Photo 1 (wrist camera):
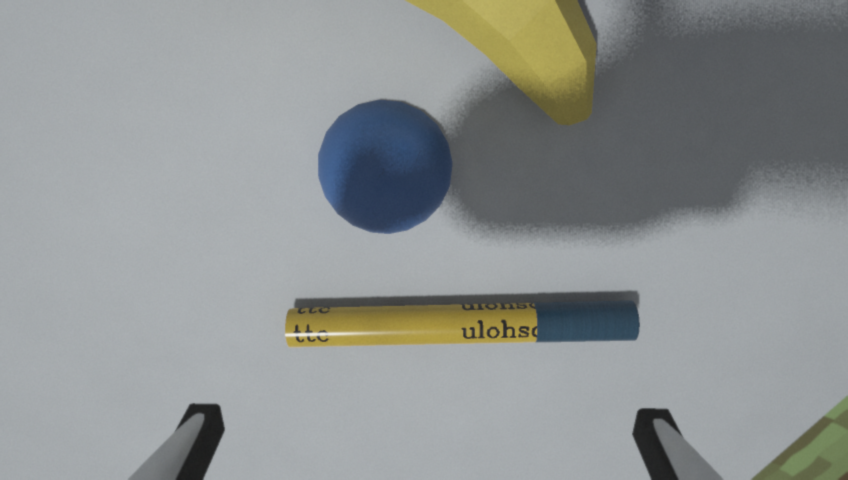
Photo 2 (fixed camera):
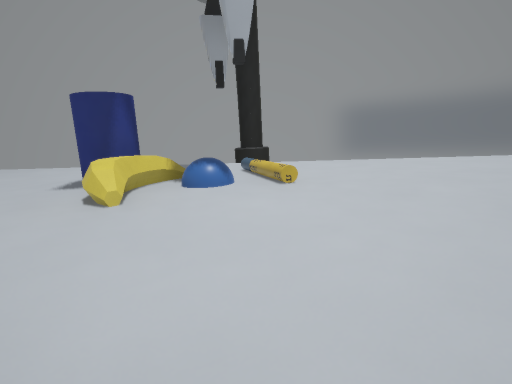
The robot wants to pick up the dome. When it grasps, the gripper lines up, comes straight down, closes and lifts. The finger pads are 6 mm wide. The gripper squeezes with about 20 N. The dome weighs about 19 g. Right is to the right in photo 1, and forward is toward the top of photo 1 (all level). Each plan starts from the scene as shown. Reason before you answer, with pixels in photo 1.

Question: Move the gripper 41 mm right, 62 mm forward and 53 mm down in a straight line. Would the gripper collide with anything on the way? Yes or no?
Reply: Path of the gripper's tip: (428, 419) to (580, 106)
Height above the table: 99 mm to 46 mm
Nothing is in the way.
Answer: No

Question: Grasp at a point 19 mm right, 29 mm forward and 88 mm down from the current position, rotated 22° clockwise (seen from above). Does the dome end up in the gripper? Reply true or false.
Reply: Open fingertips: (352, 125) and (602, 225)
Their height above the table: 12 mm
Way in: a finger hits the dome at (346, 138).
Answer: false

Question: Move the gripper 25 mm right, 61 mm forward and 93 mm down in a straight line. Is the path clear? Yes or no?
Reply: Path of the gripper's tip: (428, 419) to (505, 82)
Height above the table: 99 mm to 6 mm
Nothing is in the way.
Answer: Yes
